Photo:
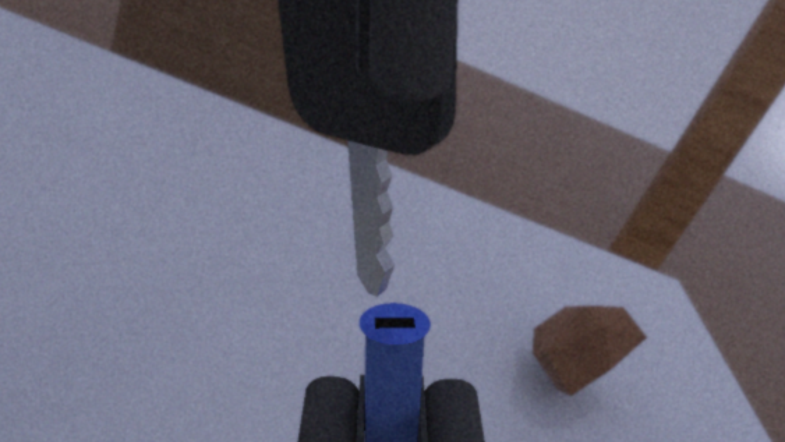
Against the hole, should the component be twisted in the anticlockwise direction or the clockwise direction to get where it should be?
anticlockwise

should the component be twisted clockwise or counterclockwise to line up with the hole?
counterclockwise

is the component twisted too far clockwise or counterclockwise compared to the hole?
clockwise

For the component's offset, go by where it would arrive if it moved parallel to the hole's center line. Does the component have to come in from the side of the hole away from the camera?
Yes

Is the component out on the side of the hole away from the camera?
Yes

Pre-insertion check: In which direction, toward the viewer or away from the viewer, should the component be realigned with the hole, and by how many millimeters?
Toward the viewer, 3.1 mm

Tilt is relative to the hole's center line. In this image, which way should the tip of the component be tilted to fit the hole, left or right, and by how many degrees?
Left, 3 degrees

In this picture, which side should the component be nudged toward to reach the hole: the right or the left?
It should be nudged toward the right.

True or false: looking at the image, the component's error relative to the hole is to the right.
False
